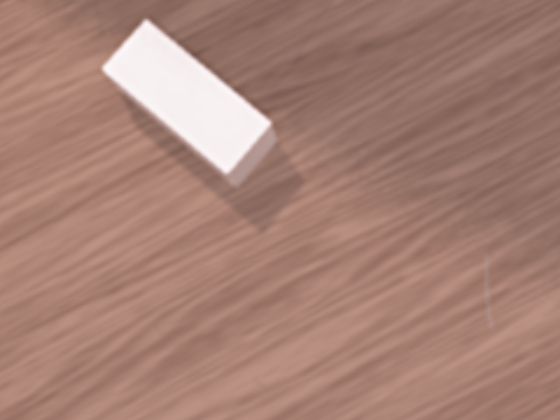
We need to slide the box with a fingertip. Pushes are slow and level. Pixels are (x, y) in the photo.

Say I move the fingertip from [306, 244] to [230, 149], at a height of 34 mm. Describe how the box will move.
It slides along with almost no turn.
